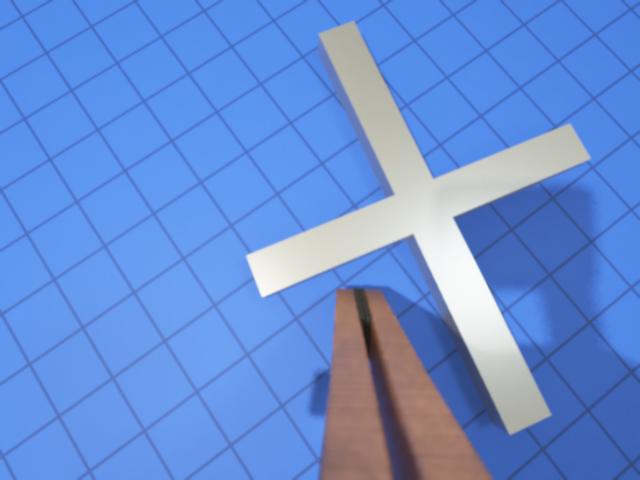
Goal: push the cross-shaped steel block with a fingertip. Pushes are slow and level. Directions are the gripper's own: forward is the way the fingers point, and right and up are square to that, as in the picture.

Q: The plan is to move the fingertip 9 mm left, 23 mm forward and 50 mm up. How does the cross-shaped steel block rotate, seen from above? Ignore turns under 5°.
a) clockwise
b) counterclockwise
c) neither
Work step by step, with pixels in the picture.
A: The push goes from (357, 306) to (337, 161).
In the picture, it goes mostly up.
The center of mass is at (419, 210).
The push's line passes left of the center of mass.
Pushing up, left of the center of mass, turns it clockwise.
Answer: a
